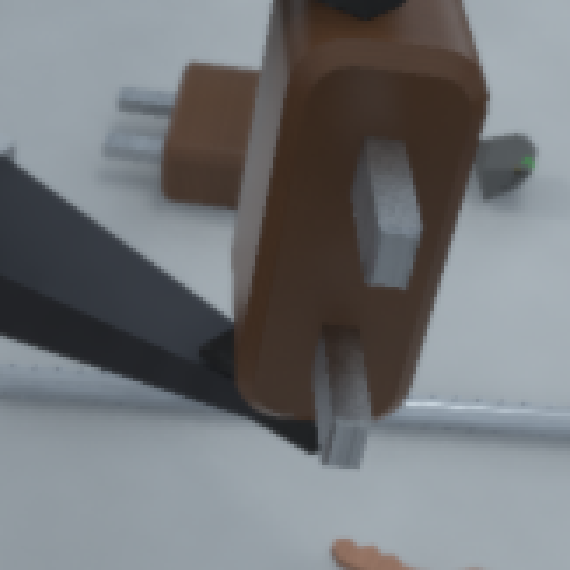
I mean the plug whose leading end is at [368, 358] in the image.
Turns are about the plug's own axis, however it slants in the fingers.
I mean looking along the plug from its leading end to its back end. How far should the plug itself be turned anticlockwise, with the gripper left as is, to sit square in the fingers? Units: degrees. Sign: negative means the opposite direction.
+5
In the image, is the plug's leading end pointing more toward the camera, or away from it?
toward
